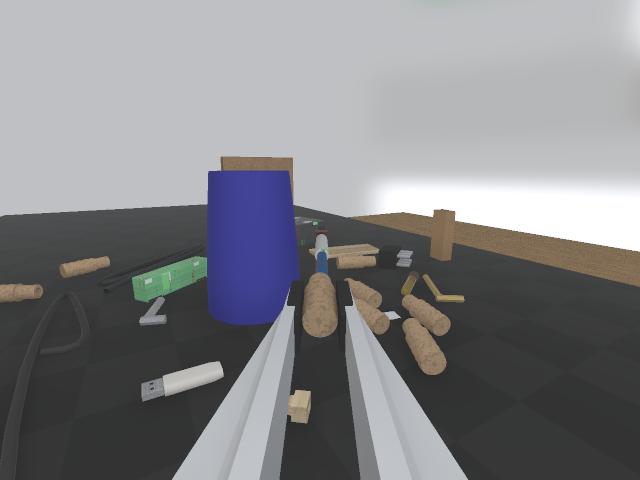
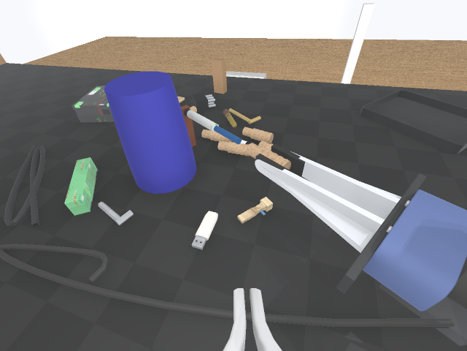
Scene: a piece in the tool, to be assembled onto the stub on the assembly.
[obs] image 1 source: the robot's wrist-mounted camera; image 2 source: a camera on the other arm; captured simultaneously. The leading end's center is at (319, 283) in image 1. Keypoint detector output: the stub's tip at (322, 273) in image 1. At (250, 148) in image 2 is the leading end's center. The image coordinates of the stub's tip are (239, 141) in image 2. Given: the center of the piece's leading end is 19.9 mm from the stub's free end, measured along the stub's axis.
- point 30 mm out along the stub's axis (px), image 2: (257, 151)
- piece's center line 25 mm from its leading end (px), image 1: (319, 298)
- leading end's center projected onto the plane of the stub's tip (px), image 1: (319, 273)
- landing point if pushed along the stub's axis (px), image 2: (238, 141)
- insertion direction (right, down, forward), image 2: [-0.66, -0.48, 0.58]

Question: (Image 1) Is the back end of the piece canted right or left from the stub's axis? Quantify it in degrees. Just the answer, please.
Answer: 0 deg
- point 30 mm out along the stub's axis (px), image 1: (322, 289)
